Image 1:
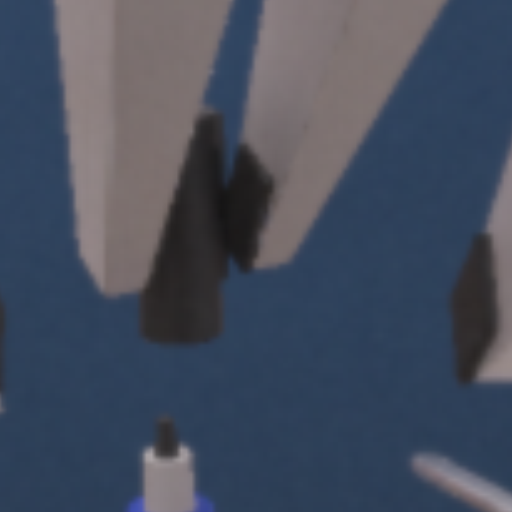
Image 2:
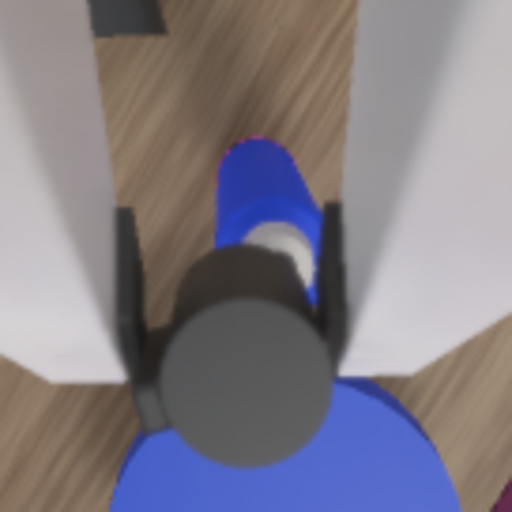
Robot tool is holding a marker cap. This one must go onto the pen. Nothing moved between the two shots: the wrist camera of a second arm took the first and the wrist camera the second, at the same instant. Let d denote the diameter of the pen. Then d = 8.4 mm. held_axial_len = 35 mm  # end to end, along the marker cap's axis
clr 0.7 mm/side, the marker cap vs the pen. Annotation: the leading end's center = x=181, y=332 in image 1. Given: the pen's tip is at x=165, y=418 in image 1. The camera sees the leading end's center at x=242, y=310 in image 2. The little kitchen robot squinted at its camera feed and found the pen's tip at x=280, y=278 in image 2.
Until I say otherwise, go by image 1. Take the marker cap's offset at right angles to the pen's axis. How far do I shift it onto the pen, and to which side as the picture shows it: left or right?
3 mm to the left

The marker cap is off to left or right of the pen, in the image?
Right

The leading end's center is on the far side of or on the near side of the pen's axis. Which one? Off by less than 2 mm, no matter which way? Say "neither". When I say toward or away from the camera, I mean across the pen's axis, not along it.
Far side

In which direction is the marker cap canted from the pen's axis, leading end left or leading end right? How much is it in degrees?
0 degrees
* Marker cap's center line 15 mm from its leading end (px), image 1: x=178, y=240
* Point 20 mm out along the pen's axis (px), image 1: x=159, y=298
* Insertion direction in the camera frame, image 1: [0.03, 0.96, 0.29]
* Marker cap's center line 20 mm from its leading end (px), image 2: x=244, y=348
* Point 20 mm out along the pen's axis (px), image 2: x=286, y=308
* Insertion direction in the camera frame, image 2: [0.01, -0.12, 0.99]
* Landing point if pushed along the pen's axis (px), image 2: x=240, y=289
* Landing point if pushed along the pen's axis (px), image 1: x=185, y=411
